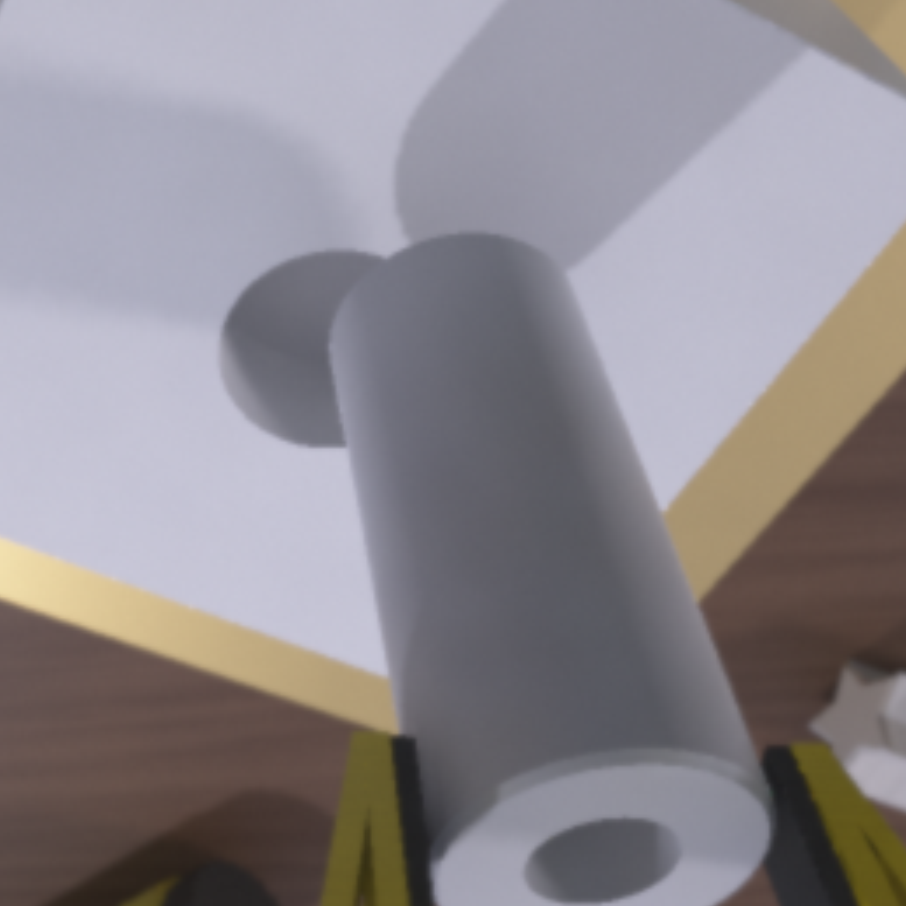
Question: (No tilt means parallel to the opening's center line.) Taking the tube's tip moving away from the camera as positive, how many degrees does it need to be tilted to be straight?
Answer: 8°
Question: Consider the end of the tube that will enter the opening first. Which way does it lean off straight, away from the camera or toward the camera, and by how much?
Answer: Toward the camera, 8°
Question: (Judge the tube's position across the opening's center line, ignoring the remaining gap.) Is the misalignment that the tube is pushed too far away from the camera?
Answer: No
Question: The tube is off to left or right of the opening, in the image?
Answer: Right
